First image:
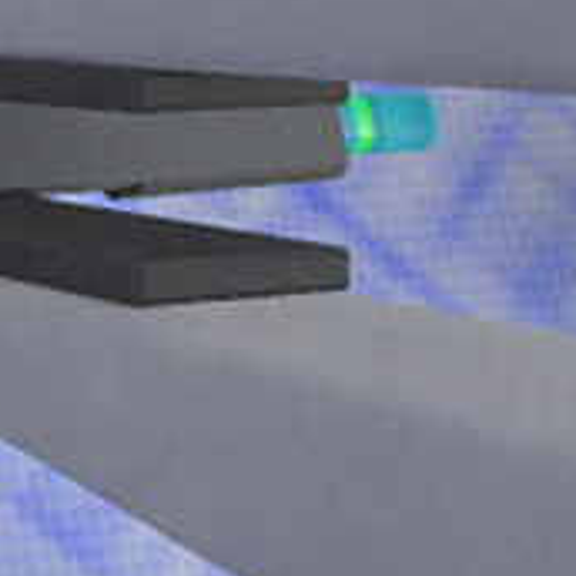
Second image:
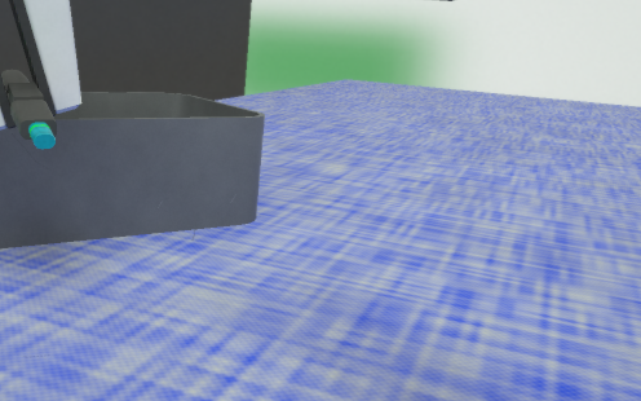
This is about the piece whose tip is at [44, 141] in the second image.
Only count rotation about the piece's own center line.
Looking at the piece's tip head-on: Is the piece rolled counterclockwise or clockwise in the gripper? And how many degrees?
clockwise, 14°

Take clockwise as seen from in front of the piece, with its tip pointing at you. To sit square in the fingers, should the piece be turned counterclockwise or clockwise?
counterclockwise

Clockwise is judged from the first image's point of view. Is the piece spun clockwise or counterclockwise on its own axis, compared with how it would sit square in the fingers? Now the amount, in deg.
counterclockwise, 14°

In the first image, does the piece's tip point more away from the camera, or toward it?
away
